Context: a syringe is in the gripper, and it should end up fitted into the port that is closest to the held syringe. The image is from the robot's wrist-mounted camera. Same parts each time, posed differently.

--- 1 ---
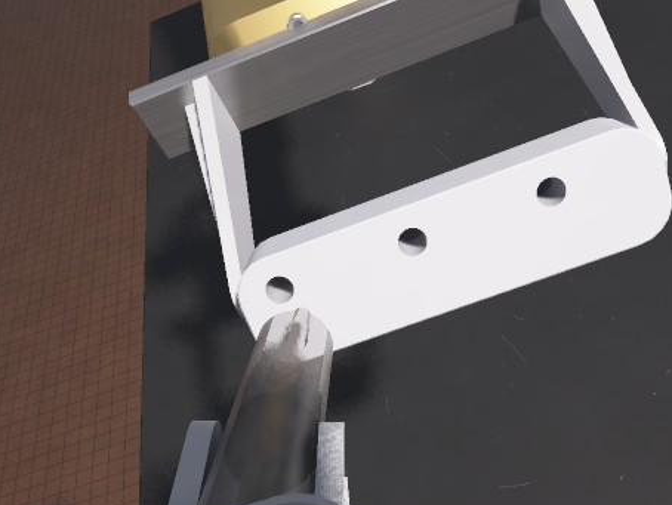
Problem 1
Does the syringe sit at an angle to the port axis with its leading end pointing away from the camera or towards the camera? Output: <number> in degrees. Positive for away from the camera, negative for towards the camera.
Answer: -0.3
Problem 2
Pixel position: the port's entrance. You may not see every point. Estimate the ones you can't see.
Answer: (279, 289)

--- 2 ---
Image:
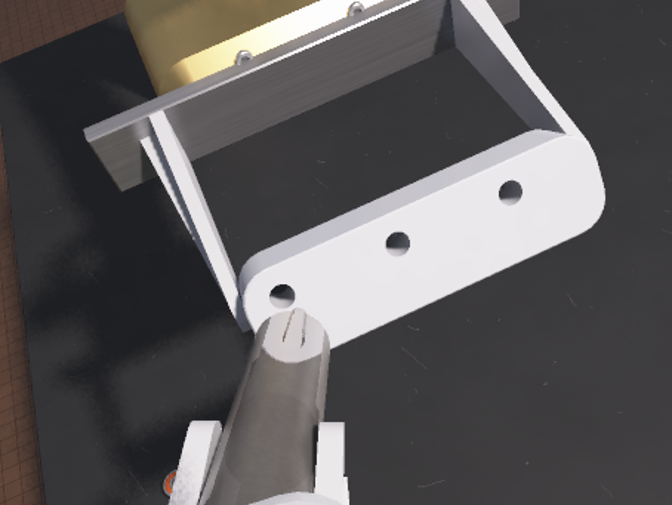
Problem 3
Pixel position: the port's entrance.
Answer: (282, 296)

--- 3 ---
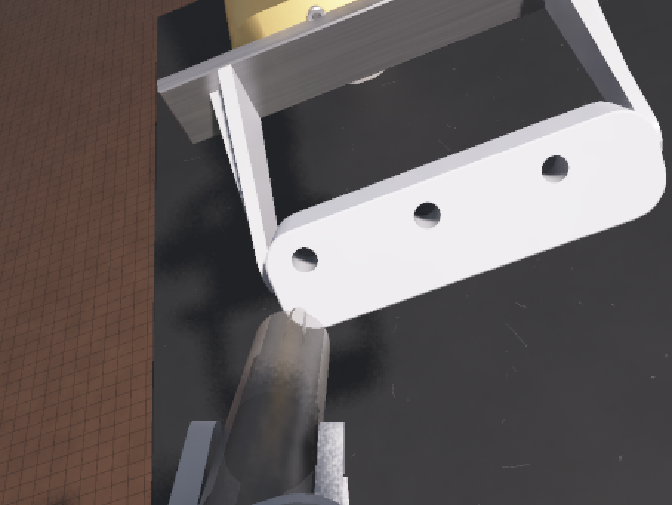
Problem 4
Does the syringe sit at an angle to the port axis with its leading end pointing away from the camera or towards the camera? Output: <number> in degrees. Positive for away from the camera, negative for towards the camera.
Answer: 0.0
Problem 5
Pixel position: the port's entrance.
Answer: (304, 260)

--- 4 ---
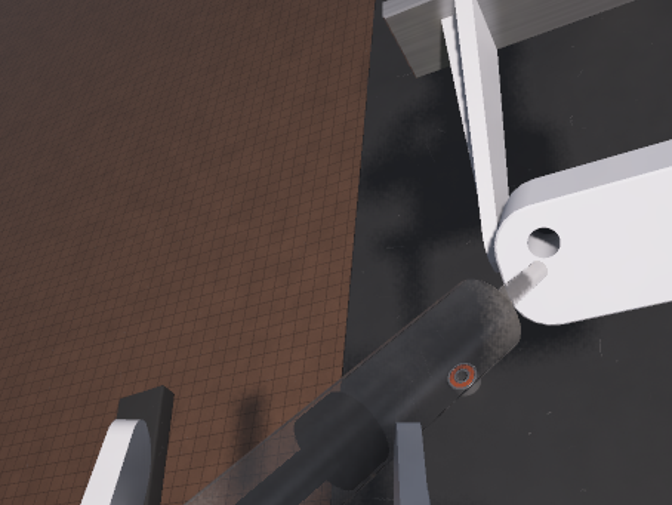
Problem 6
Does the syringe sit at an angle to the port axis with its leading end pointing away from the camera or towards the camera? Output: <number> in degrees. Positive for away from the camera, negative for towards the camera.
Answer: -15.1
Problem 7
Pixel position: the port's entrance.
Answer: (543, 242)

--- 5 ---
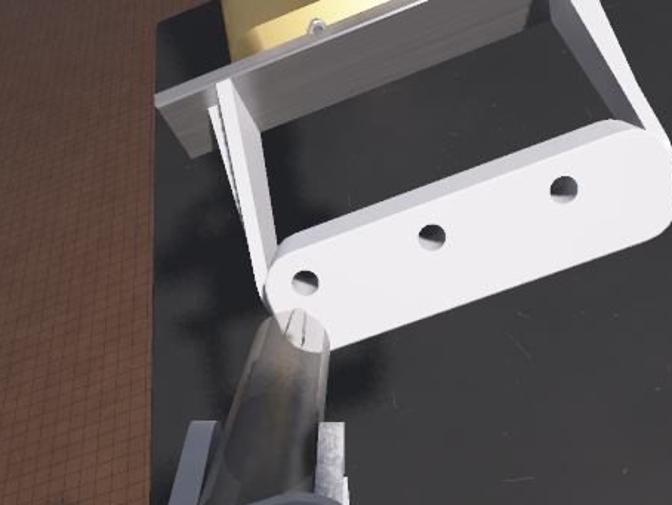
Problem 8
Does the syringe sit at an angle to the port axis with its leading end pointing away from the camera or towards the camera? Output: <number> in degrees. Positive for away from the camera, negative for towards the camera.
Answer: 0.0
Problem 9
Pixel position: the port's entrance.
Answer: (305, 283)

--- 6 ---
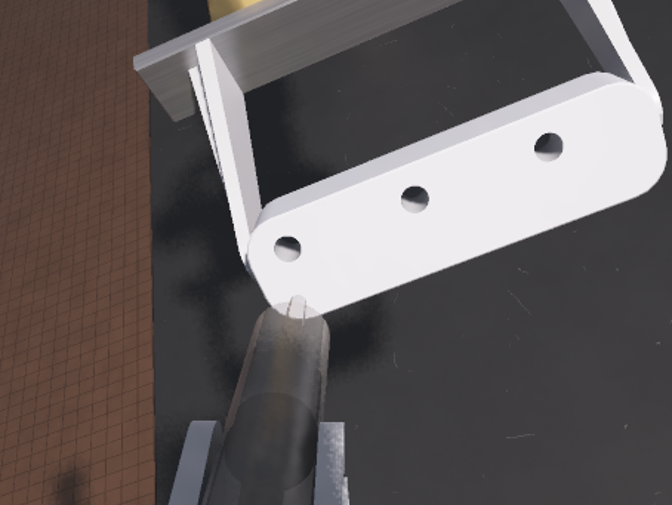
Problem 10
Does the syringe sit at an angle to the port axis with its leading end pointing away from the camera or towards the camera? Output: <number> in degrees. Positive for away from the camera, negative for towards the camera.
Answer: 0.0
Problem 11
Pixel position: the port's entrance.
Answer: (287, 249)
